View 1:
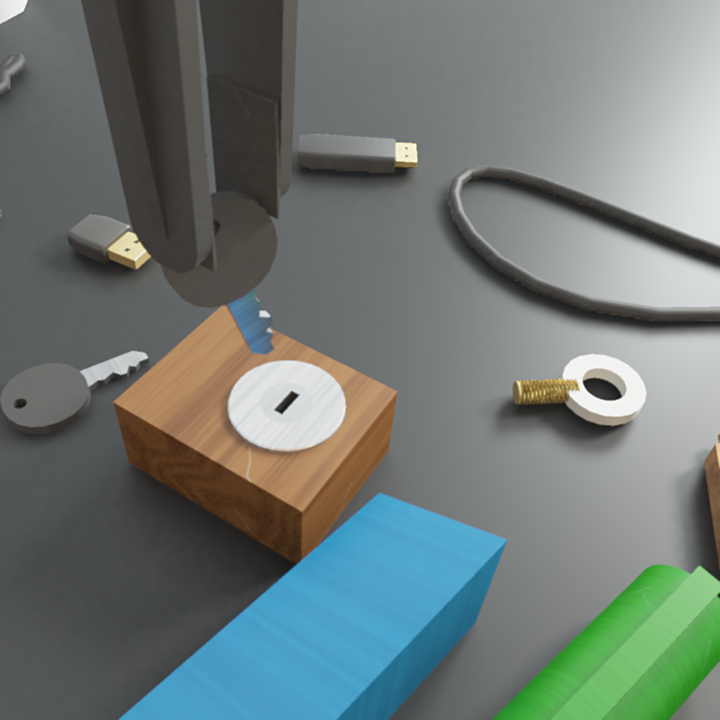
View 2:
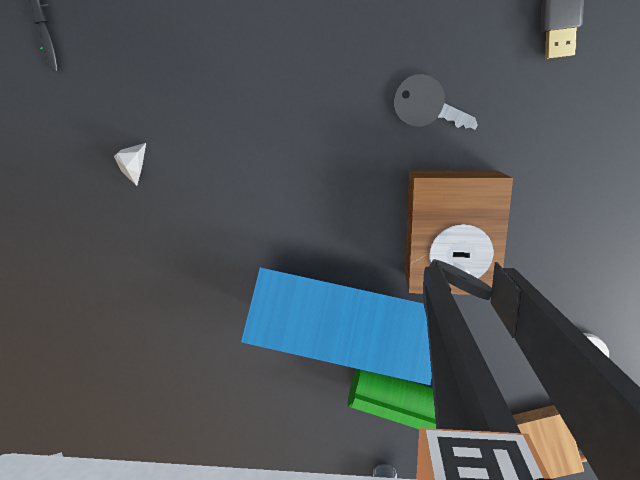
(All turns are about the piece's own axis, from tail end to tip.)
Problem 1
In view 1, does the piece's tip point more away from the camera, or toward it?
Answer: Away
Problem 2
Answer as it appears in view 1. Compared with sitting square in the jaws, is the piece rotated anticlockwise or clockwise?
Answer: Clockwise
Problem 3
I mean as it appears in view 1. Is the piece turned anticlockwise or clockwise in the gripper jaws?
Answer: Clockwise
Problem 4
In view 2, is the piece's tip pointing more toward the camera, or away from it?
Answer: Away
